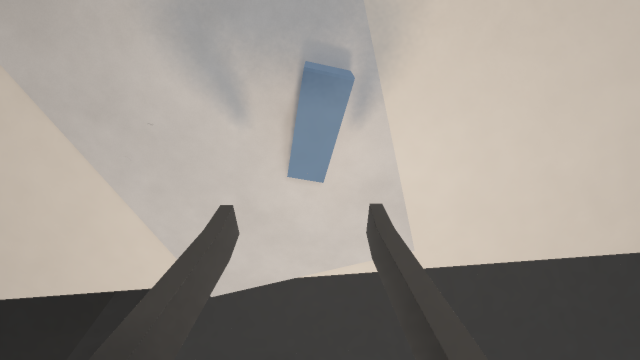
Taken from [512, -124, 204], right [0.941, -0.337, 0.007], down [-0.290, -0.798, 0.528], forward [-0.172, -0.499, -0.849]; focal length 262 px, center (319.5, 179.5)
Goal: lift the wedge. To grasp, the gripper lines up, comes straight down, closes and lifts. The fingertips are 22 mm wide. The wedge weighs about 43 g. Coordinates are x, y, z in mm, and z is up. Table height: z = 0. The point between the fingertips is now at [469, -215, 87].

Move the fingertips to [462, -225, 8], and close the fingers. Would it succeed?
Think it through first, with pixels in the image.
Open fingertips: [259, 170] and [347, 169]
Their height above the table: 8 mm
Way in: clear.
The fingers overlap it by 2 mm from their tips.
They meet a corner or a slope.
That's too steep for friction to hold.
Answer: No.
